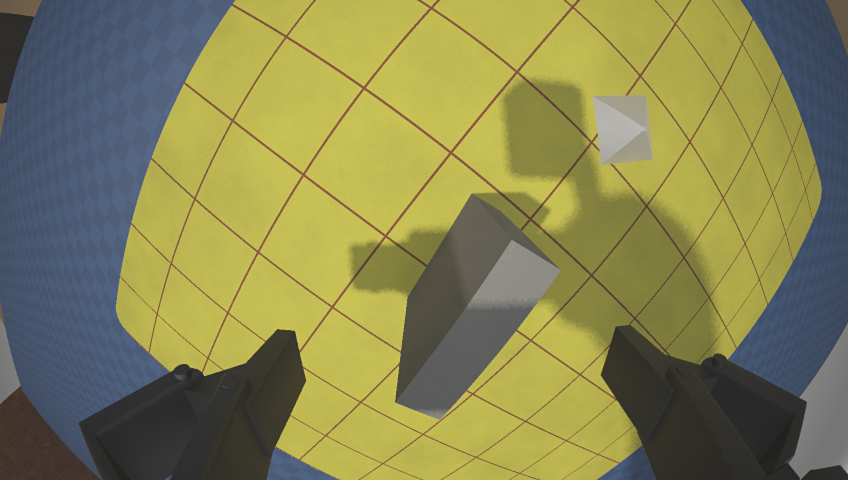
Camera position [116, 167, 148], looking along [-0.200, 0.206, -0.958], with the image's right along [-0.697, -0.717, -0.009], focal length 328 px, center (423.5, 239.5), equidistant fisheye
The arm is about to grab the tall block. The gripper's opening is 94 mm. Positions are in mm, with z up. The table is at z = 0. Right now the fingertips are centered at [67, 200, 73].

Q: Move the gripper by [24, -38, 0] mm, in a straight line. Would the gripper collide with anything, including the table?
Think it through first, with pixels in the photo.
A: Path of the gripper's tip: [461, 363] to [511, 211]
Height above the table: 73 mm to 73 mm
Nothing is in the way.
Answer: No.
